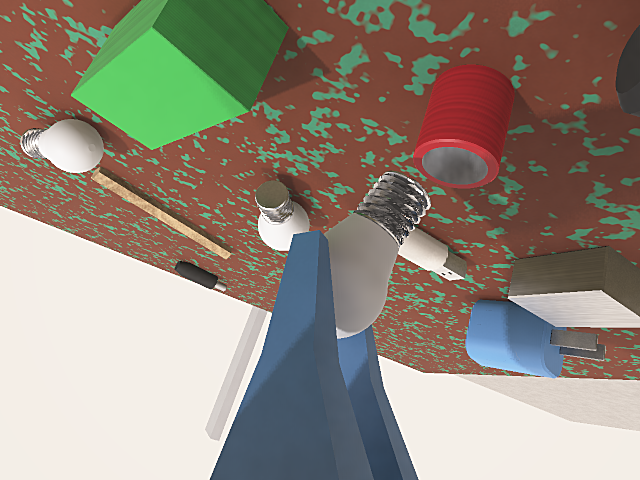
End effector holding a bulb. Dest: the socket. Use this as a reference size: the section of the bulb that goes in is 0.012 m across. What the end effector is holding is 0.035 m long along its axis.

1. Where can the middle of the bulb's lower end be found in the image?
[407, 189]
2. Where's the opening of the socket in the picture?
[454, 166]
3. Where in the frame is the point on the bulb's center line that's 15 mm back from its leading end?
[364, 245]
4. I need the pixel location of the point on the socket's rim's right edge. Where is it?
[486, 174]
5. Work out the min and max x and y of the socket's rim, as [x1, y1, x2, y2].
[421, 147, 487, 184]
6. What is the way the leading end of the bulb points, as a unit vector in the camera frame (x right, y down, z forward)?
[0.60, -0.77, 0.23]
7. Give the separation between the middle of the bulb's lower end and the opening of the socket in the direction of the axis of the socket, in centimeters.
0.7
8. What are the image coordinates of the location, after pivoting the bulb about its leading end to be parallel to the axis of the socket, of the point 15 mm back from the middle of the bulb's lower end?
[387, 254]
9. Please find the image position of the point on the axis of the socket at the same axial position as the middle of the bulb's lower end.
[447, 194]
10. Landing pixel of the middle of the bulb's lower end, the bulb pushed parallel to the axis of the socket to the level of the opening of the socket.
[414, 162]
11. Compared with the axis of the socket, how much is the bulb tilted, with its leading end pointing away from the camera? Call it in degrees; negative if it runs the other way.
-2
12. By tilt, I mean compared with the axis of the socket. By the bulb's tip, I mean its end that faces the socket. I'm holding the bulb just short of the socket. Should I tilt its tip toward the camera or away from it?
Away from the camera.
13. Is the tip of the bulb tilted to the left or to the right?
The tip is tilted to the right.
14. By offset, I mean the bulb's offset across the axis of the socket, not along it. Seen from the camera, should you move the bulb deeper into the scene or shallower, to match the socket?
Shallower
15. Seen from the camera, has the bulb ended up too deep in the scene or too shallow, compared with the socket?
Too deep
